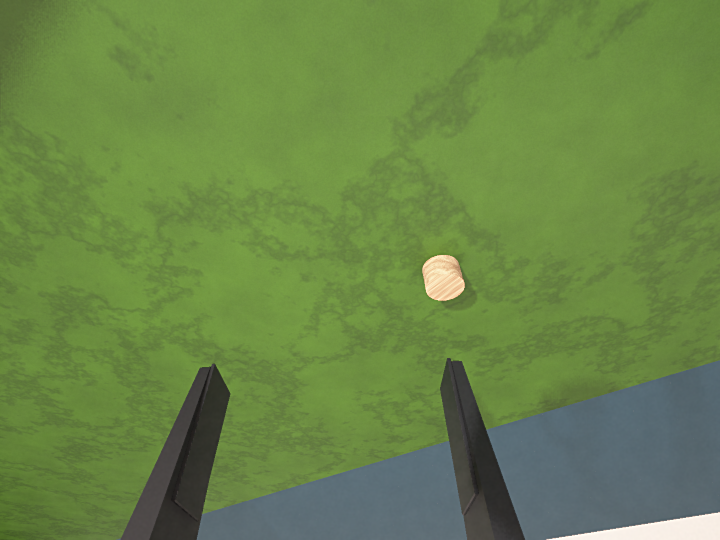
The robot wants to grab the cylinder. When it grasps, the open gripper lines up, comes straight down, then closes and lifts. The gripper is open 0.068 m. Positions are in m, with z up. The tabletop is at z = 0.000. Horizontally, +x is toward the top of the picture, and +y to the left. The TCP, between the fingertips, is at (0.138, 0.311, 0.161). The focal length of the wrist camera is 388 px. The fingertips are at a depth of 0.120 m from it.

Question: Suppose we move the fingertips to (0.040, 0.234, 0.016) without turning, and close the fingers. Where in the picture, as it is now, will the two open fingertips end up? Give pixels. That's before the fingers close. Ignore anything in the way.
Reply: (402, 274) and (492, 271)

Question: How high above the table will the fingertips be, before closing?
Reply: 0.016 m

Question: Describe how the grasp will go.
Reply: It's held firmly, and lifts cleanly.

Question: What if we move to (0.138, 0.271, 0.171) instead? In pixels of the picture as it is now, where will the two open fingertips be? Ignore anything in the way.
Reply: (352, 409) and (587, 404)

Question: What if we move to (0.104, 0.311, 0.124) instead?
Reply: (262, 344) and (417, 340)

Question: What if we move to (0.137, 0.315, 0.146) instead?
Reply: (222, 340) and (422, 335)

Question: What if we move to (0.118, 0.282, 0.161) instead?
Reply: (322, 410) and (519, 405)

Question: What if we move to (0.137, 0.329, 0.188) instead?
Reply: (128, 477) and (389, 471)

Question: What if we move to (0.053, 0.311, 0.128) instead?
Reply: (278, 407) and (408, 404)

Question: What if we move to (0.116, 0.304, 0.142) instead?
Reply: (269, 364) and (445, 359)

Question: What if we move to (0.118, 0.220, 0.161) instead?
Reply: (500, 406) and (696, 401)
